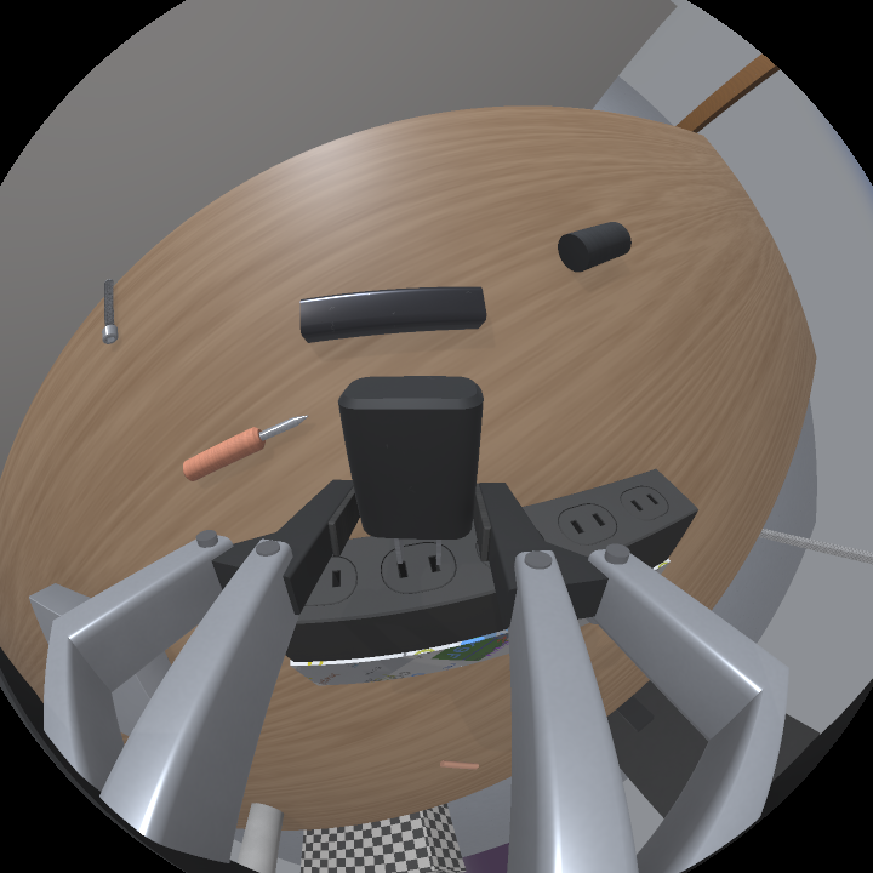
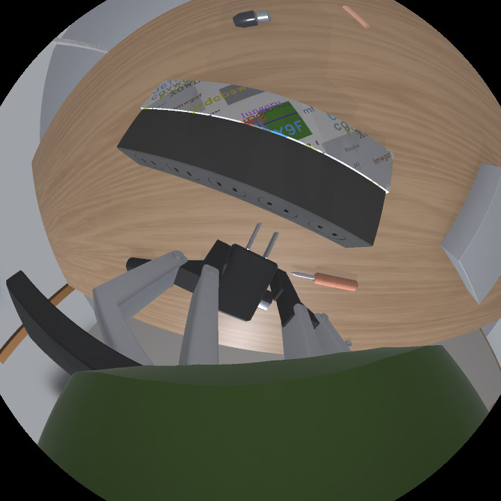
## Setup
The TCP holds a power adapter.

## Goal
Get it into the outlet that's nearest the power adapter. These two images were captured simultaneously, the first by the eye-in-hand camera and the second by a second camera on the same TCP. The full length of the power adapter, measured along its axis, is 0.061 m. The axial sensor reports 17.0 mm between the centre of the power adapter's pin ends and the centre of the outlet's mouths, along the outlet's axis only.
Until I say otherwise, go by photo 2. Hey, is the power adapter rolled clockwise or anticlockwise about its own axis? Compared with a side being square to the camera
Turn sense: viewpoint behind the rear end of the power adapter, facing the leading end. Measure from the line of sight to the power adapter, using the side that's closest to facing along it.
Clockwise
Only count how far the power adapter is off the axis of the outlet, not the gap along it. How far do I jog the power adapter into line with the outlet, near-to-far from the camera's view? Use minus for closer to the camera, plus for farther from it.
+8.3 mm
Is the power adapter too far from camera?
No
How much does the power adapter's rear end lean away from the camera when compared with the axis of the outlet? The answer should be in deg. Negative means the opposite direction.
0
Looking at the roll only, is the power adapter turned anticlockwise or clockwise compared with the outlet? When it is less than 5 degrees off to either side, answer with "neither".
Clockwise
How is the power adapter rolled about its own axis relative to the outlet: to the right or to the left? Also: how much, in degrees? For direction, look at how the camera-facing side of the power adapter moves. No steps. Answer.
Right, 14 degrees
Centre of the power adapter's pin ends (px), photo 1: [419, 557]
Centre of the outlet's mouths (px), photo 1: [418, 566]
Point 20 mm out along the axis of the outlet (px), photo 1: [413, 534]
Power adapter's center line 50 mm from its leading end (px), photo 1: [412, 428]
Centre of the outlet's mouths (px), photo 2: [277, 207]
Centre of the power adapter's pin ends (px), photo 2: [268, 227]
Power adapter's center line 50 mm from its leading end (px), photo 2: [234, 297]
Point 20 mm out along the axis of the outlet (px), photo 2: [266, 233]
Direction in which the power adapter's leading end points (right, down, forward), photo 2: [0.44, -0.90, 0.00]
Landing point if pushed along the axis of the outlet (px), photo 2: [278, 204]
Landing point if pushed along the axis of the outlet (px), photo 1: [423, 583]
